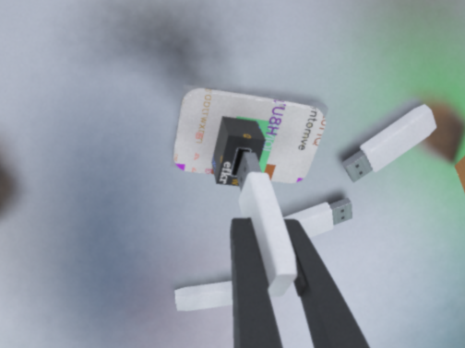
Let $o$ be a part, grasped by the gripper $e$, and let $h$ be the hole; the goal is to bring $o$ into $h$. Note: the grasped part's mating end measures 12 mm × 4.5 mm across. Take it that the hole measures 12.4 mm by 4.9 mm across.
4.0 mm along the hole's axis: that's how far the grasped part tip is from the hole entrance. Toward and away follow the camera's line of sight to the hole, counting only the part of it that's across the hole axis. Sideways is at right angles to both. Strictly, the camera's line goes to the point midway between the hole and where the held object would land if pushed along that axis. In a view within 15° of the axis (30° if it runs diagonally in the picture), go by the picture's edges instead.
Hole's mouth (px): [240, 162]
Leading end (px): [245, 164]
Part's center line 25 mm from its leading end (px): [260, 215]
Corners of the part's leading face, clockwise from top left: [244, 151], [255, 152], [247, 176], [236, 175]
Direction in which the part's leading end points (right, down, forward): [-0.06, -0.78, 0.63]
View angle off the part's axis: 44°
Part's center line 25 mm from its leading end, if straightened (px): [259, 206]
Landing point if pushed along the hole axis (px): [243, 158]

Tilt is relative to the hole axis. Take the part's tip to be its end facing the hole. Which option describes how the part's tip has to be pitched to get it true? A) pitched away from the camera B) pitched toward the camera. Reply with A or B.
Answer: A

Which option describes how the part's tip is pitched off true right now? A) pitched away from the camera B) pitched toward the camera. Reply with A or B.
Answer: B

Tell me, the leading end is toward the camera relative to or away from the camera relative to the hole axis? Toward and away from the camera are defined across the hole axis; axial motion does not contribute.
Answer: Toward

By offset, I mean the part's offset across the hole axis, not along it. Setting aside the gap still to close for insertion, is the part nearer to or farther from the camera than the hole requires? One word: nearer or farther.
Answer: nearer

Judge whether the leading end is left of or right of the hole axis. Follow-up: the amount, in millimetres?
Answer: 1.7 mm right

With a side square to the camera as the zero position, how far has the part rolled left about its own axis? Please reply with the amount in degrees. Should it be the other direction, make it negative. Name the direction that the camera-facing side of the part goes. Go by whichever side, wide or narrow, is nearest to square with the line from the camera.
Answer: -28
